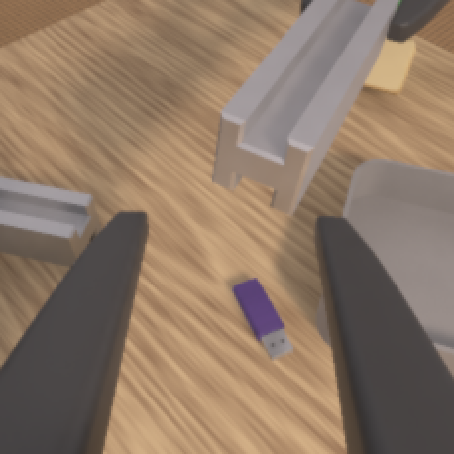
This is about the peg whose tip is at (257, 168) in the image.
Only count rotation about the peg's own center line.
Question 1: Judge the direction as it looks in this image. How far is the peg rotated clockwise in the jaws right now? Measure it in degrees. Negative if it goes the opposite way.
7
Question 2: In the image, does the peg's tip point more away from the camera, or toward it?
toward
